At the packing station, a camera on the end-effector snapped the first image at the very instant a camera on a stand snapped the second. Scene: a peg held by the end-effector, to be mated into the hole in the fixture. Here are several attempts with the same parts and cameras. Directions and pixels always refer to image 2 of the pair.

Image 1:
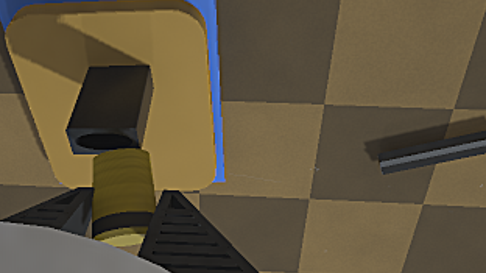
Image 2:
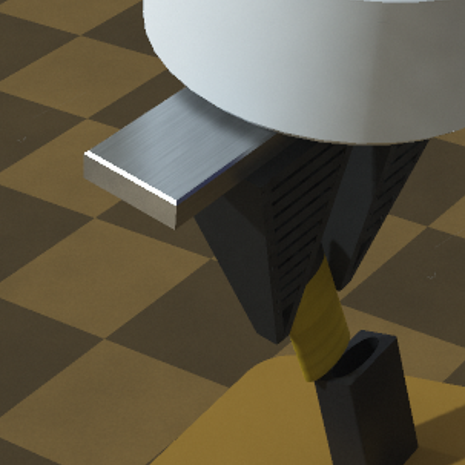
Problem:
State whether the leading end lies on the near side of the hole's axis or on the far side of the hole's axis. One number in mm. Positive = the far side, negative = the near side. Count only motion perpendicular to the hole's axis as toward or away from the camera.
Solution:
-1.2
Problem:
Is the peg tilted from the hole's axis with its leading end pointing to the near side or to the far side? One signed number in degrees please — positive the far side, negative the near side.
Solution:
13
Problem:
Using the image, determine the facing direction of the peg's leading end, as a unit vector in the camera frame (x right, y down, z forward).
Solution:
[0.17, 0.74, 0.65]

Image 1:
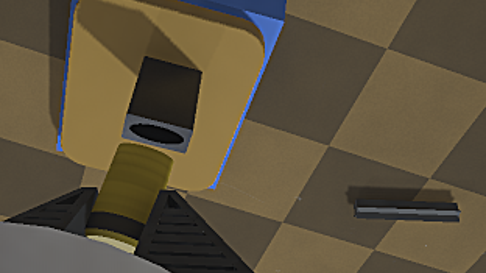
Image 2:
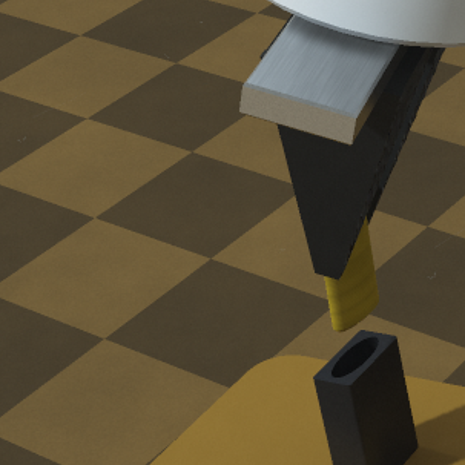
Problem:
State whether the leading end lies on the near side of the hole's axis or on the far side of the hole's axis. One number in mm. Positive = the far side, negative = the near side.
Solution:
0.4
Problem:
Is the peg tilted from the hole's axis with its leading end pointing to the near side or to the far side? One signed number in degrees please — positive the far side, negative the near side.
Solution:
-3
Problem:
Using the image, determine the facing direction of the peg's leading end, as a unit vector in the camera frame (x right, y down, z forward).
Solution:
[0.12, 0.91, 0.40]

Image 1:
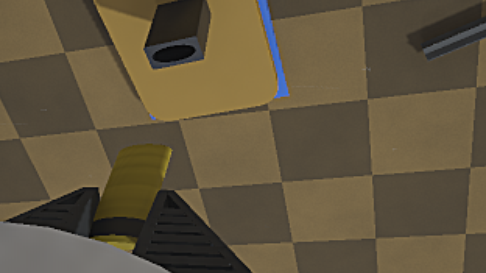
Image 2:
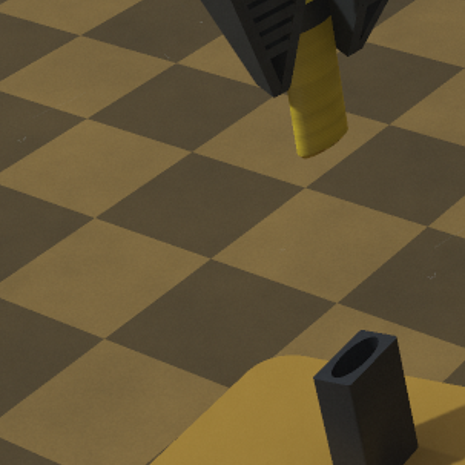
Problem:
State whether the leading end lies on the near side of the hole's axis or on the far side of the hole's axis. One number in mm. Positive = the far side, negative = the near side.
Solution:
-3.4
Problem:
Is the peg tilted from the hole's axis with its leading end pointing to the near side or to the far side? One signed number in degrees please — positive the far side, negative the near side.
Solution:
-3
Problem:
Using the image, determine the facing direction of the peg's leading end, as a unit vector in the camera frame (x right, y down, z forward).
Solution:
[0.11, 0.91, 0.40]

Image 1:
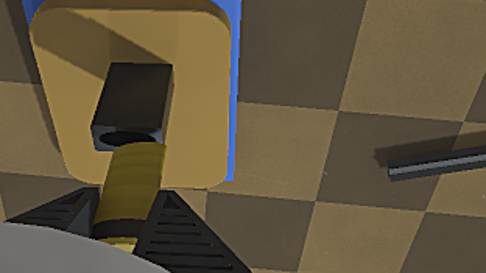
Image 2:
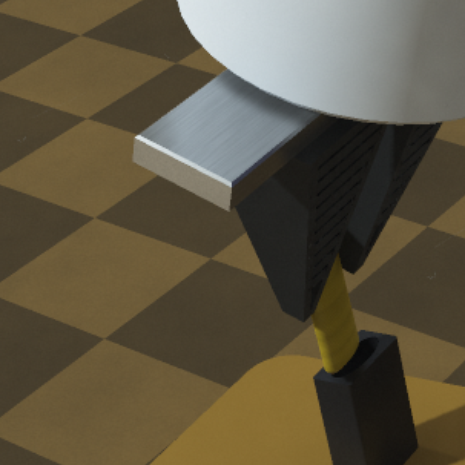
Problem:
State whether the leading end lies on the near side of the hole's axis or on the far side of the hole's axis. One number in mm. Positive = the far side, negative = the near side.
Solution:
-3.2
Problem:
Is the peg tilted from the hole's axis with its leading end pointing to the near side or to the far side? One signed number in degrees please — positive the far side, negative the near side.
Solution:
-3
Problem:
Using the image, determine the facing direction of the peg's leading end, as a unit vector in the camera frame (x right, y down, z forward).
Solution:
[0.18, 0.90, 0.40]
